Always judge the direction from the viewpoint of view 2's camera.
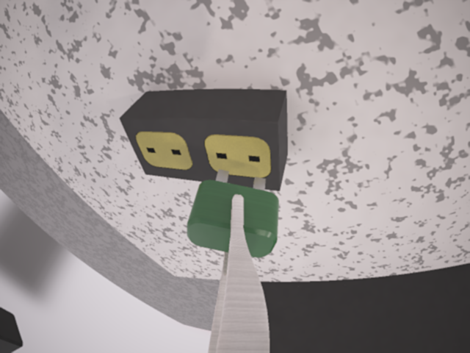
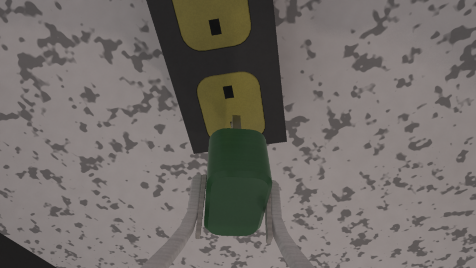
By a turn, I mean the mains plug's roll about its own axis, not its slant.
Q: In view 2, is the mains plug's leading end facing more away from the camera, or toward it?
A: Away
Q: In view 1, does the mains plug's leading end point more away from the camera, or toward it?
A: Away
